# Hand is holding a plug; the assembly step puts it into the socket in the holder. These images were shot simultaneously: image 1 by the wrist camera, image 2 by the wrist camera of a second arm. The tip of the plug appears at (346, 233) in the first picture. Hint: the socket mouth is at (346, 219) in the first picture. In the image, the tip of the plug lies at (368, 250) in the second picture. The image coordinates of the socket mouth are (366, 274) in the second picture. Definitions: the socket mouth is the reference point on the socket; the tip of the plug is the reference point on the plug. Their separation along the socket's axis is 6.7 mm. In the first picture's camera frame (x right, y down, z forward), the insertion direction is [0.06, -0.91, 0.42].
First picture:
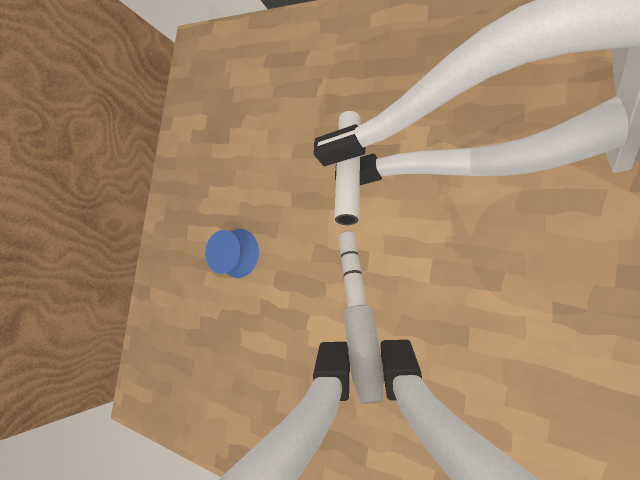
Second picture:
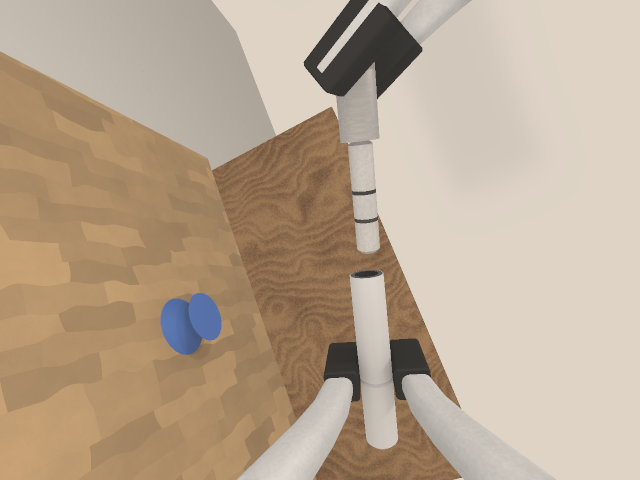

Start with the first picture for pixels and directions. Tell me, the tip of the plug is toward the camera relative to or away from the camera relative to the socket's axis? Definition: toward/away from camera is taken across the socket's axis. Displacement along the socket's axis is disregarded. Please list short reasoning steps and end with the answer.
The first picture: leading end at (346, 233), socket at (346, 219)
The second picture: leading end at (368, 250), socket at (366, 274)
Let g be the gap along the axis, d the offset away from the first picture's camera, and s the offset to the right in the first picture
s ≈ 0.0 mm
In the first picture it looks 5.3 mm out along the axis: 0.88 g + 0.47 d = 5.3
In the second picture it looks 1.3 mm across the axis (right is positive): -0.9 d - 0.43 s = 1.3
Solving: g = 6.8 mm, d = -1.4 mm
So: Toward

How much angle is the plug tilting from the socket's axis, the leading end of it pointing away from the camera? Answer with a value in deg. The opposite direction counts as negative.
5

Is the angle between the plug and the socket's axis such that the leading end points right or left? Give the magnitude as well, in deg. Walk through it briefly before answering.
Leading end at (346, 233)
50 mm back along its center line: (367, 374)
If it were straight, that would be at (342, 376)
The difference has a component of 24.9 px right
At about 3.25 px/mm, that's 24.9 / 3.25 = 7.7 mm
Its rear end leans asin(7.7 / 50) = 9° that way, so its leading end points left
So: 9° left
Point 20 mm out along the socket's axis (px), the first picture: (345, 268)
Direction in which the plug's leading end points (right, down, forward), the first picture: [-0.09, -0.86, 0.50]
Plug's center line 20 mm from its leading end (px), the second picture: (363, 179)
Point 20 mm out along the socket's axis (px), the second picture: (359, 204)
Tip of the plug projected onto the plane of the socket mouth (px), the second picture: (370, 274)
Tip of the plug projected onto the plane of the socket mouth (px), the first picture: (346, 218)

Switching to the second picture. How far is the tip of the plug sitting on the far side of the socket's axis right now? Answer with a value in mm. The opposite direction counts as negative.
-0.6
